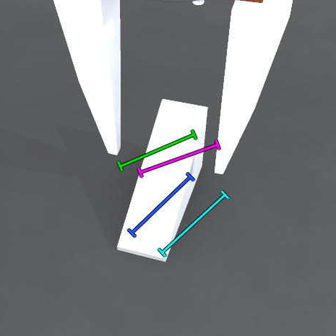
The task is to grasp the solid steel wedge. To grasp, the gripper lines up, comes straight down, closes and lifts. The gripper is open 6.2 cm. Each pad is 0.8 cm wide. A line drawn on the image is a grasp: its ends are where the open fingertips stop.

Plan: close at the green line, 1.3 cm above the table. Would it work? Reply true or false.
false
